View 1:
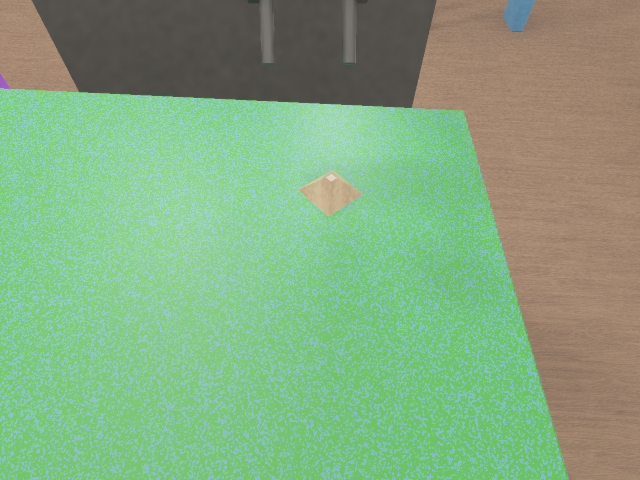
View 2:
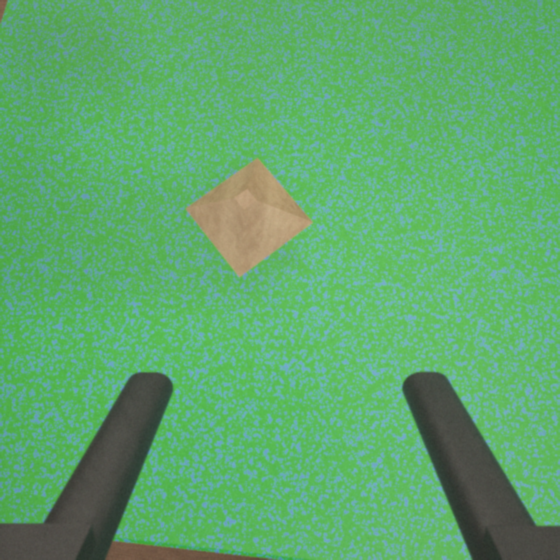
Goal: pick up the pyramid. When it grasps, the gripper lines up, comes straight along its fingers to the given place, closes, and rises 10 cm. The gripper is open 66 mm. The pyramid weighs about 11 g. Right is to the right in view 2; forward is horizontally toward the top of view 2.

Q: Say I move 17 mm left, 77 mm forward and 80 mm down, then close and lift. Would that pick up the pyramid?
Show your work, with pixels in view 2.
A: Open fingertips: [187, 233] and [319, 233]
Their height above the table: 8 mm
Way in: clear.
The fingers overlap it by 5 mm from their tips.
They meet a corner or a slope.
That's too steep for friction to hold.
Answer: No.
